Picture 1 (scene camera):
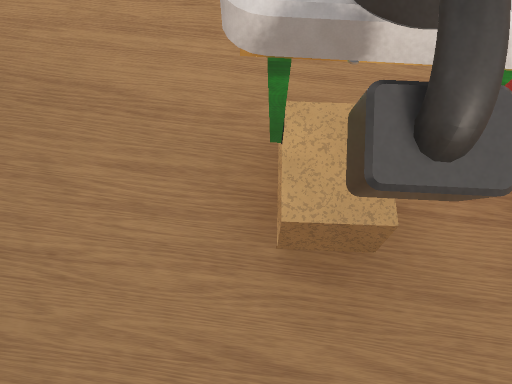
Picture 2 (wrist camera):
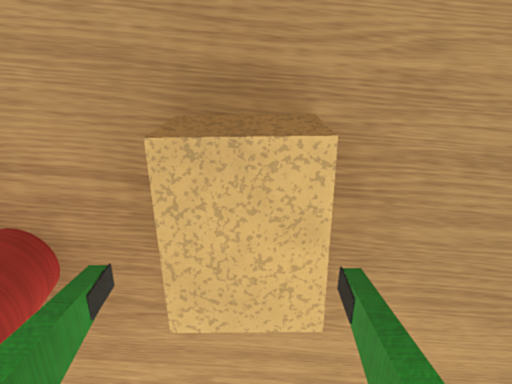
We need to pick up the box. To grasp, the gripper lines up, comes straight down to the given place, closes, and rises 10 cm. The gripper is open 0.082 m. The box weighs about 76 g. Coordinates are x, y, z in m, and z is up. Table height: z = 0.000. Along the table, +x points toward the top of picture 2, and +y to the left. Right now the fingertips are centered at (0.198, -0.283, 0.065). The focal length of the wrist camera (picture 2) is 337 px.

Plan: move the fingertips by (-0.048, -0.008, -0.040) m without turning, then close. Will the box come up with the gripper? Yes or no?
No
